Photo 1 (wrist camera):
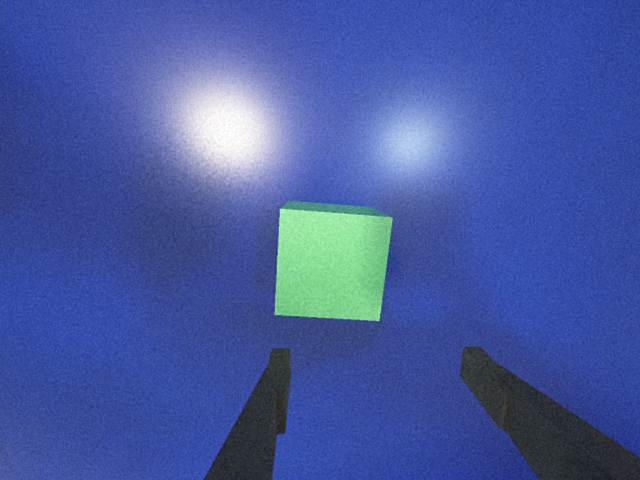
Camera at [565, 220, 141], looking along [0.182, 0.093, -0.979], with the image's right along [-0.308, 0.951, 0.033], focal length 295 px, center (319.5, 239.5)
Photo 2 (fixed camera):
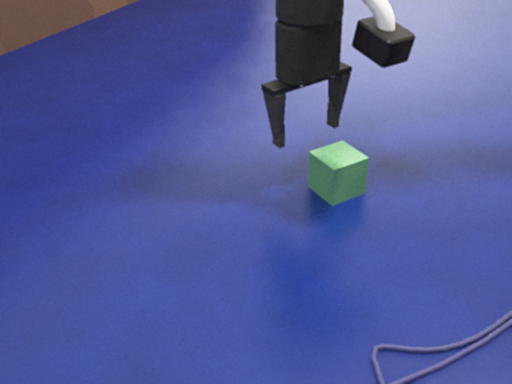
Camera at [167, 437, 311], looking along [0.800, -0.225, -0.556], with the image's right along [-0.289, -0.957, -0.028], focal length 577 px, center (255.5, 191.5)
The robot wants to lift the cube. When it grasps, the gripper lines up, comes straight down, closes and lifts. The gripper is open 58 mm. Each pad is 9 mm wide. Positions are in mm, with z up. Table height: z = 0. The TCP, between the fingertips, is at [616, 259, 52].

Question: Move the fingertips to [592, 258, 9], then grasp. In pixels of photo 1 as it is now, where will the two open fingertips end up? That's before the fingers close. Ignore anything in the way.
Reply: [308, 260] and [432, 260]

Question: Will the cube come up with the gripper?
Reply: No

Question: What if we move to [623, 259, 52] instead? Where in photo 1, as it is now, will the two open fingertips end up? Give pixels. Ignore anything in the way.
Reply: [284, 380] and [452, 378]

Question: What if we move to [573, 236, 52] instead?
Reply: [258, 220] and [447, 221]

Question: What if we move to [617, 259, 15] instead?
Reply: [295, 315] and [420, 314]
